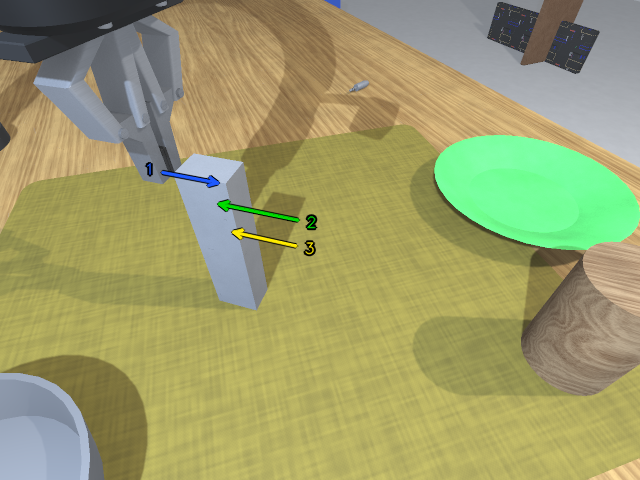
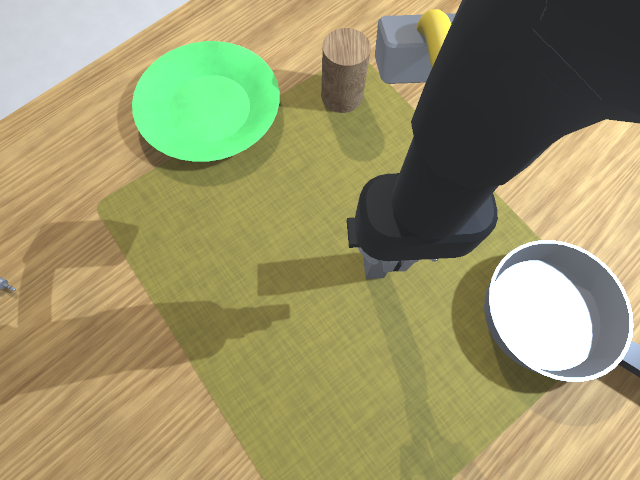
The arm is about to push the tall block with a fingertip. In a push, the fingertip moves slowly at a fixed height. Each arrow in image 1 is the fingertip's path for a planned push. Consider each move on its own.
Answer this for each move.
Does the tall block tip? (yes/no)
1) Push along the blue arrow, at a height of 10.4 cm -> yes
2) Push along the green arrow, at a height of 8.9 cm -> yes
